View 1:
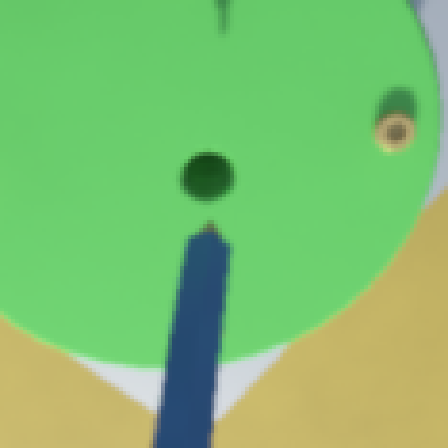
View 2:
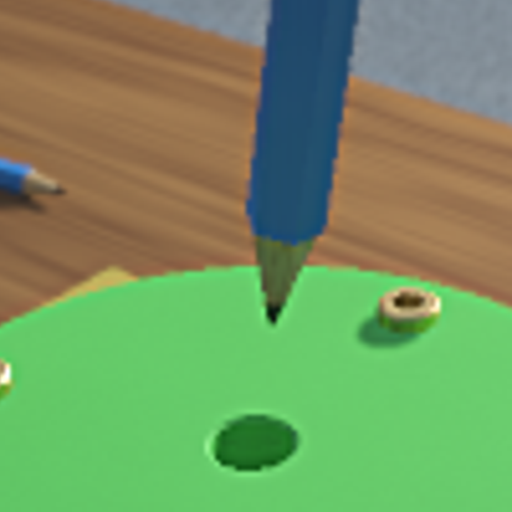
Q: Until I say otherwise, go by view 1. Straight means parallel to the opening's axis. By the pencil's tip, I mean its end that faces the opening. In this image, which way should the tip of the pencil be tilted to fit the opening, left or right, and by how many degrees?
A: Left, 9 degrees

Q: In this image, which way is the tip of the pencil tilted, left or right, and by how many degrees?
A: Right, 9 degrees

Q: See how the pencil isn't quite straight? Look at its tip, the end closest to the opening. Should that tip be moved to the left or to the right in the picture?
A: Left

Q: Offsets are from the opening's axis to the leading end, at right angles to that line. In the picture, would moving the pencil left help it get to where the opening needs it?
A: No

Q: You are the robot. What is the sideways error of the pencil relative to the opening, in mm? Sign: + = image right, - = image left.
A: -1 mm

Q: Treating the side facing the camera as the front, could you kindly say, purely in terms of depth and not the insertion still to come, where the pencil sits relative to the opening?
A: Behind it

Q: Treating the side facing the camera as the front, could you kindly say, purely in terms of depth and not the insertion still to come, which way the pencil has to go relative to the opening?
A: Toward the front

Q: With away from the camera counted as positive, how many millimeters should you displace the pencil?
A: -3 mm
